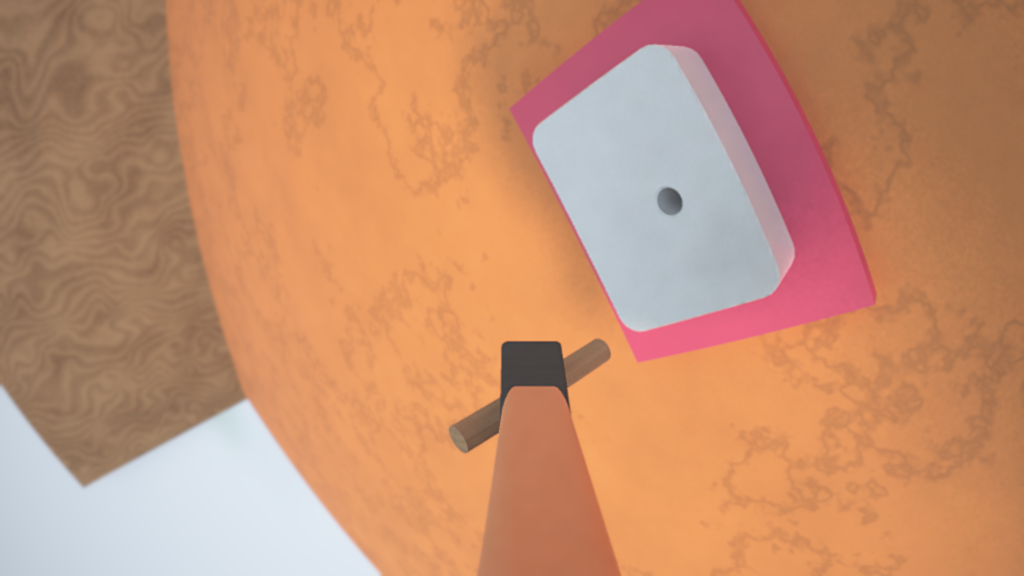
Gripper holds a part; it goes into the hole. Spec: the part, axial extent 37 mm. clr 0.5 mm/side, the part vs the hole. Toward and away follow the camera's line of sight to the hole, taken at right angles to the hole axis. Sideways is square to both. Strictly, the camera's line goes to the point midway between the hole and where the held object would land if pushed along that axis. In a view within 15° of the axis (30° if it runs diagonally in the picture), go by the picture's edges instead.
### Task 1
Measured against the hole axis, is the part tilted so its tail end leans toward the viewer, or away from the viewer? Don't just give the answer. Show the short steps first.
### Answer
If it were straight, the part would be seen about 46° from end-on
It's seen about 49° from end-on
Its tail end leans 49 - 46 = 3° away from the viewer, so its tip points toward the viewer
Answer: away

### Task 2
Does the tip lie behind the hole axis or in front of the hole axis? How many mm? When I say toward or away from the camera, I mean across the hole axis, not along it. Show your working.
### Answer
Tip at (600, 350), hole at (668, 202)
Gap along the axis ≈ 24.7 mm
Pushed straight in, it lands at (655, 303)
Its miss has a component of 70.2 px away from the viewer
Scale that way ≈ 3.54 px/mm
Offset = 70.2 / 3.54 = 19.8 mm
Answer: behind, 19.8 mm
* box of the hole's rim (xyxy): [655, 188, 681, 216]
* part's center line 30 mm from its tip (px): (490, 420)
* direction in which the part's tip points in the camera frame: [0.75, -0.34, 0.57]
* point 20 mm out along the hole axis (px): (624, 227)
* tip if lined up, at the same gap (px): (611, 234)
